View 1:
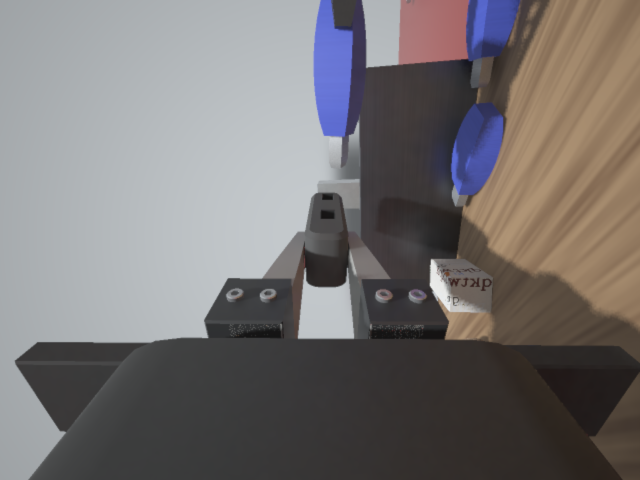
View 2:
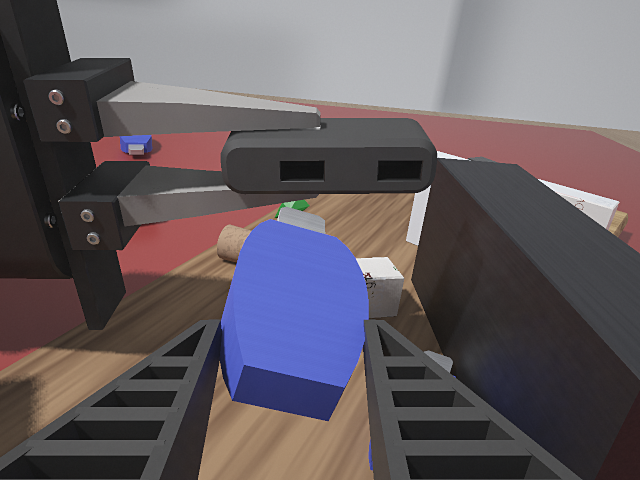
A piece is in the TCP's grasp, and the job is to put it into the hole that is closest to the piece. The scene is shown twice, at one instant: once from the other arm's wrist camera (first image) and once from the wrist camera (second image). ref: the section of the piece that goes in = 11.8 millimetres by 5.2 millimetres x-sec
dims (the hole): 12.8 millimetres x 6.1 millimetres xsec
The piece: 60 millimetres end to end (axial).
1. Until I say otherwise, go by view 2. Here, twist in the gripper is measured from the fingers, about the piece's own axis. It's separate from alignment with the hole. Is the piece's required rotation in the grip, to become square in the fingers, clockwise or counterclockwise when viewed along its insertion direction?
Counterclockwise
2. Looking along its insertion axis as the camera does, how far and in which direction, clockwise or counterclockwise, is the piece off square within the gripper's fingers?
It's 18° clockwise off square in the fingers.
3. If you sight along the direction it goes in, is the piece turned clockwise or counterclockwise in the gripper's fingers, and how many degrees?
Clockwise, 18 degrees
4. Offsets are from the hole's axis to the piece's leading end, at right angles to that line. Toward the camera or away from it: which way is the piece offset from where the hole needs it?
Away
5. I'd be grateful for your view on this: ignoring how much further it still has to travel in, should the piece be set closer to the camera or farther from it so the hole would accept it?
closer
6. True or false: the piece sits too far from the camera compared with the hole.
True
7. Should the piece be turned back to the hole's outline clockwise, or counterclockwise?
counterclockwise
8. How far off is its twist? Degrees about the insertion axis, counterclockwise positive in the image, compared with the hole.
-18
